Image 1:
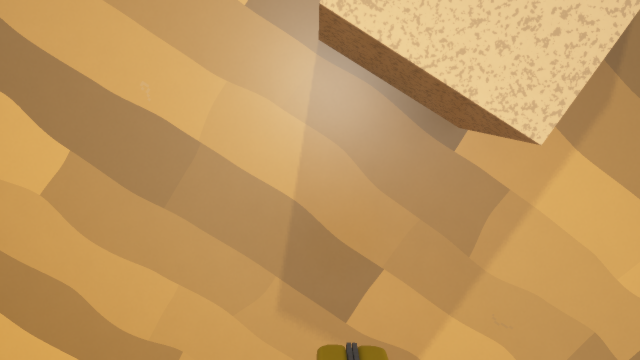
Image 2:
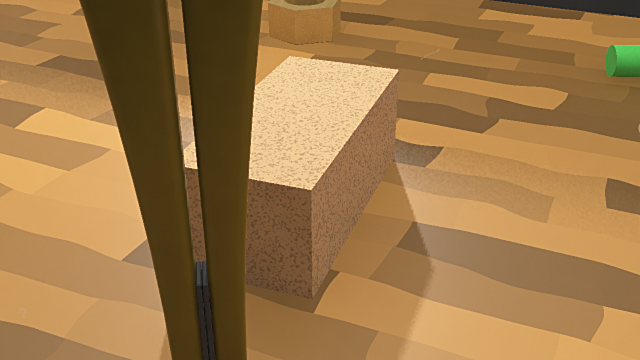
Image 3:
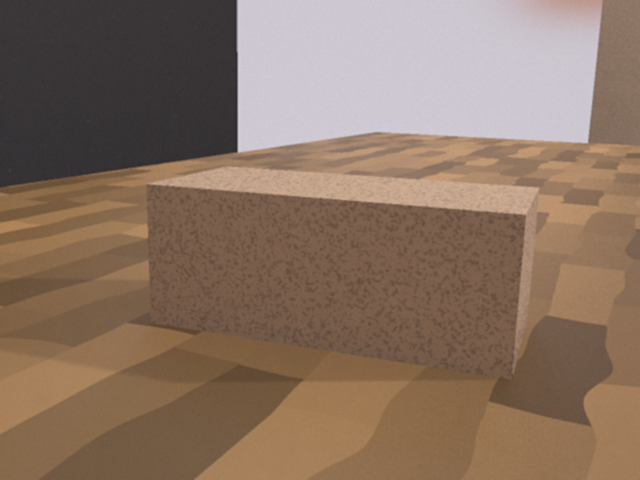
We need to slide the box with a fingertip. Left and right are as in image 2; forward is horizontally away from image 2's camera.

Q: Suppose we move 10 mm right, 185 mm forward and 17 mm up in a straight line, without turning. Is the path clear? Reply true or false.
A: false
